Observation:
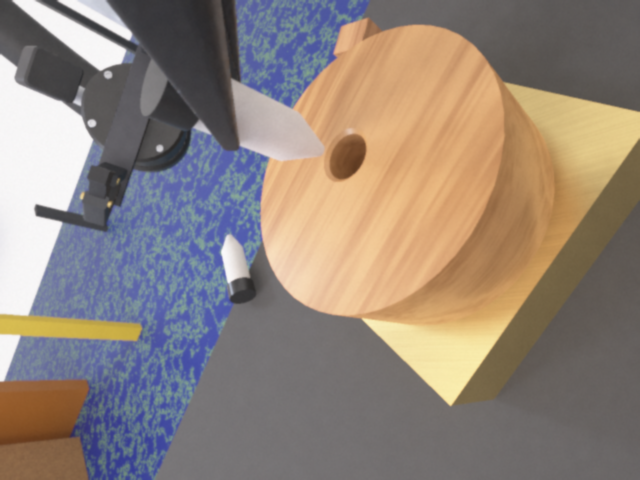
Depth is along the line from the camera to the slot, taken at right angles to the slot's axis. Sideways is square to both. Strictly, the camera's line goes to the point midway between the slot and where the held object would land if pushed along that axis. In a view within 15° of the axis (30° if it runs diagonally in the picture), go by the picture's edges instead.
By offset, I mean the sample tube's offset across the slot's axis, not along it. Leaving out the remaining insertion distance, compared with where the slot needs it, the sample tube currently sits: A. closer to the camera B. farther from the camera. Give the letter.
B

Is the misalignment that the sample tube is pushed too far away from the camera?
Yes

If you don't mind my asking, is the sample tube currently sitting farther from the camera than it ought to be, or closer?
farther

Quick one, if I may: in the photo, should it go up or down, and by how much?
Up, 3 mm

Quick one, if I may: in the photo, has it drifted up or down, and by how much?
Down, 3 mm

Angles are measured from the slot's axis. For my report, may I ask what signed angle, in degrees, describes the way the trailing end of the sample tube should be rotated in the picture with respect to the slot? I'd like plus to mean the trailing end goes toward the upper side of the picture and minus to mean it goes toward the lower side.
+4°

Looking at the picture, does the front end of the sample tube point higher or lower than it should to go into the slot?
higher
